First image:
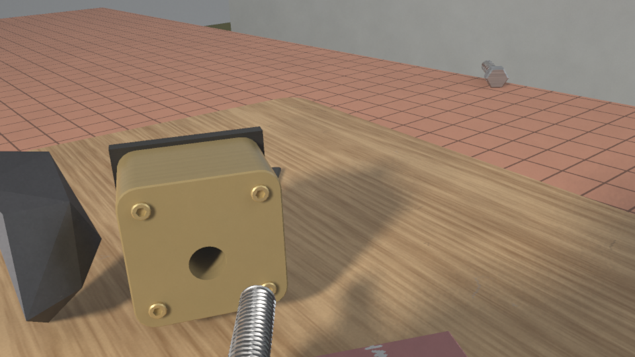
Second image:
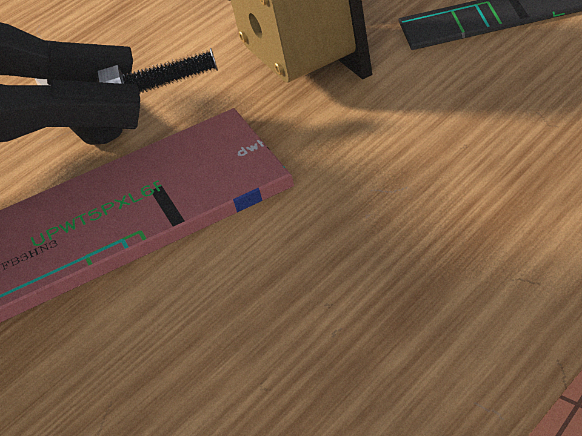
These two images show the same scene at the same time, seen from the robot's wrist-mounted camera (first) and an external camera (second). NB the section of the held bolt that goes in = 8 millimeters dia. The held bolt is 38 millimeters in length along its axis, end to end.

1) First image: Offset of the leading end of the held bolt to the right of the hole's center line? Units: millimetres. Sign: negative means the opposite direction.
8.4
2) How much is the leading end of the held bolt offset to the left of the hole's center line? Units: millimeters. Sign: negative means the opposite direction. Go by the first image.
-8.4
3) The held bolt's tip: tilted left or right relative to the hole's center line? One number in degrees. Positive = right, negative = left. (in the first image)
16.4
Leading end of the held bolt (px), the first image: (258, 299)
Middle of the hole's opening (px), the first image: (207, 263)
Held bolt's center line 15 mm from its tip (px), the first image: (251, 345)
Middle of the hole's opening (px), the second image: (255, 25)
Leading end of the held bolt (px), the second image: (214, 59)
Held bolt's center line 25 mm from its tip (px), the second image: (141, 81)
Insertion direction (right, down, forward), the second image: [0.86, -0.44, 0.25]
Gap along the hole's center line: 19.5 mm
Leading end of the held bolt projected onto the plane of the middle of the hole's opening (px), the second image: (267, 35)
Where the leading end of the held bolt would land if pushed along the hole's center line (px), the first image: (242, 256)
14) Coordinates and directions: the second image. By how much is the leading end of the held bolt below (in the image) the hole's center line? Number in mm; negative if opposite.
4.4
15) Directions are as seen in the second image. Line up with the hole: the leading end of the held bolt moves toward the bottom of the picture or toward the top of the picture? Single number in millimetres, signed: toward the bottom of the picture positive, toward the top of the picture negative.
-4.4
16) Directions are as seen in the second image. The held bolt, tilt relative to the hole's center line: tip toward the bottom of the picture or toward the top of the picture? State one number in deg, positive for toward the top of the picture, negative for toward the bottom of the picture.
-7.2
